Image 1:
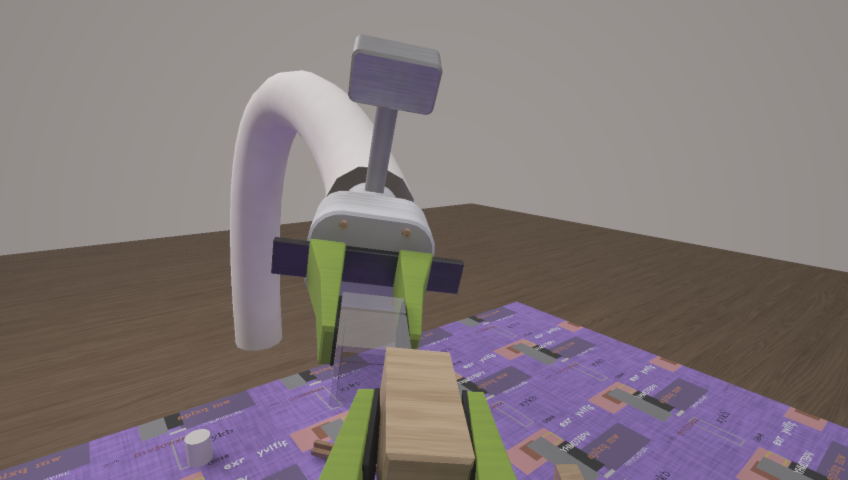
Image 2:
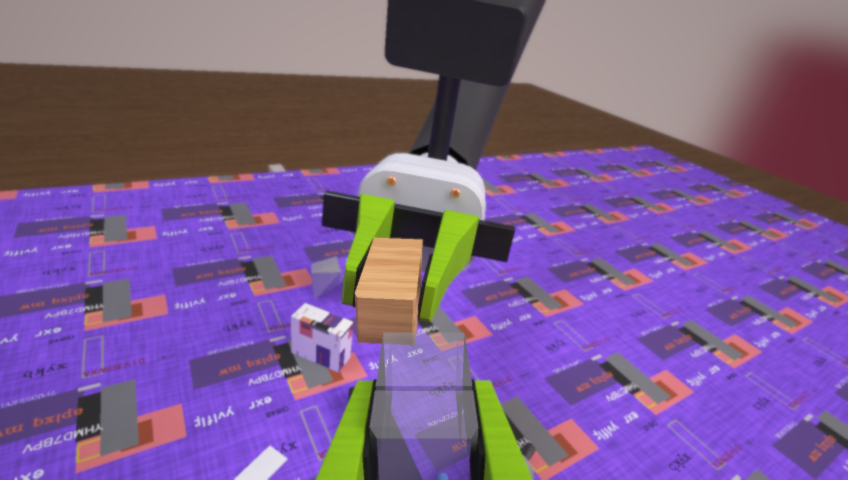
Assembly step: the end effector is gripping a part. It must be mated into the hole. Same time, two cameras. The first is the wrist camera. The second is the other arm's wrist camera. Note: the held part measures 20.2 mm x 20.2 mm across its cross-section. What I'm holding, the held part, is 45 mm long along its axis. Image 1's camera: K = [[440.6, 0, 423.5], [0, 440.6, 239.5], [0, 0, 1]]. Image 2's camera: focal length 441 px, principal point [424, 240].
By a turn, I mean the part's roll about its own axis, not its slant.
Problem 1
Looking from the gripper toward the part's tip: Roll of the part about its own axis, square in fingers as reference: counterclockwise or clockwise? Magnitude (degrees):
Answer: 7° clockwise
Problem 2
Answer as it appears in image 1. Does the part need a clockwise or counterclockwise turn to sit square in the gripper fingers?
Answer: Counterclockwise
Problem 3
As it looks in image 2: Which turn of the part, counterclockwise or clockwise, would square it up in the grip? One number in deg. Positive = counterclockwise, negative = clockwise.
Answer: -7
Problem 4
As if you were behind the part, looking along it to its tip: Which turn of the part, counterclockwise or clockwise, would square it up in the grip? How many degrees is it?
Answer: 7° counterclockwise
